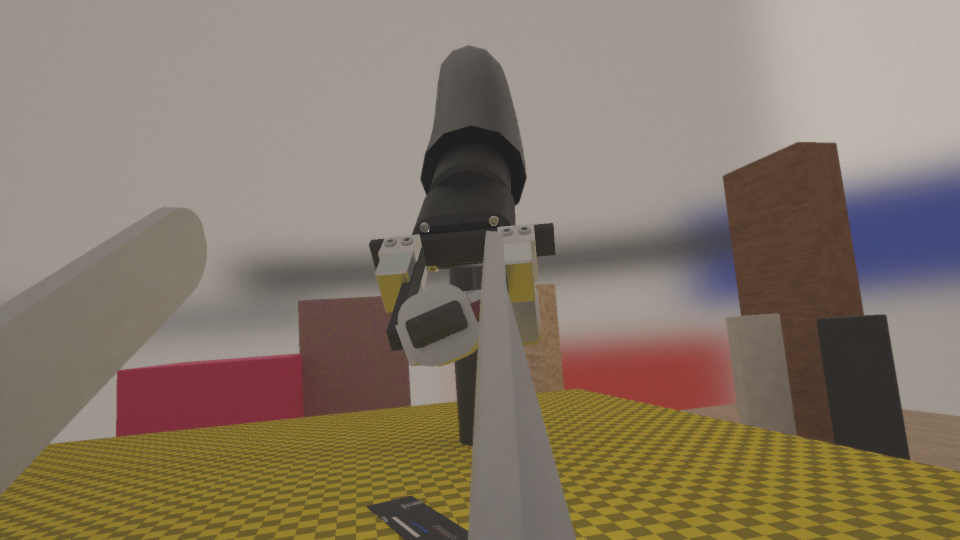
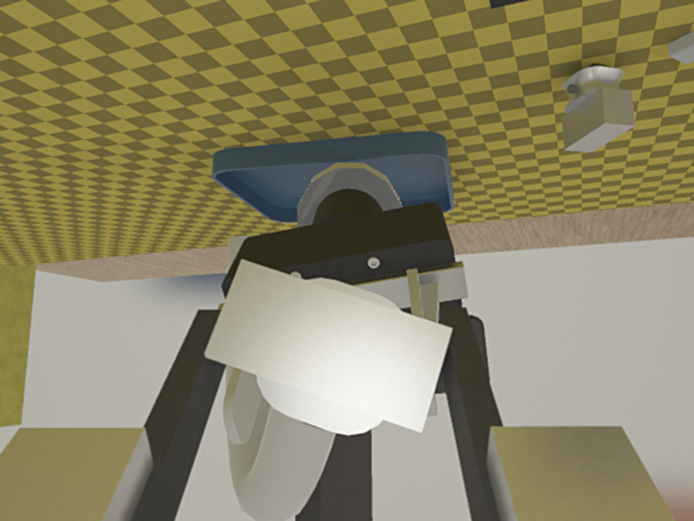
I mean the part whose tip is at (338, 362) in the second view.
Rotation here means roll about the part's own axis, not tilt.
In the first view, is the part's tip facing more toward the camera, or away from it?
toward

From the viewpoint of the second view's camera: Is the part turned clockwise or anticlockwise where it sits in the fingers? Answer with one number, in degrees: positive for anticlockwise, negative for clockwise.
-18.9

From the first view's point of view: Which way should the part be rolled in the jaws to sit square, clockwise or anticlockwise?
clockwise

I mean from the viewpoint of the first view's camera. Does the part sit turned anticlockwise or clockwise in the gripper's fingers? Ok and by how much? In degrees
18.9 degrees anticlockwise
